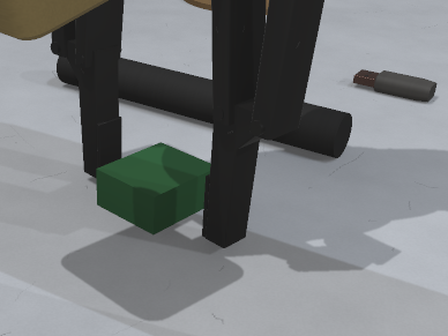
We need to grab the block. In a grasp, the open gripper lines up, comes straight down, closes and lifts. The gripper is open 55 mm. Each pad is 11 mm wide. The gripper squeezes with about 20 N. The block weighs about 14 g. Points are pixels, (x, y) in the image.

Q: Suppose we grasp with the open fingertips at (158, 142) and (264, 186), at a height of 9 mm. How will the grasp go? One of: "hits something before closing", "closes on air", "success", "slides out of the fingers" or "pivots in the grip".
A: closes on air
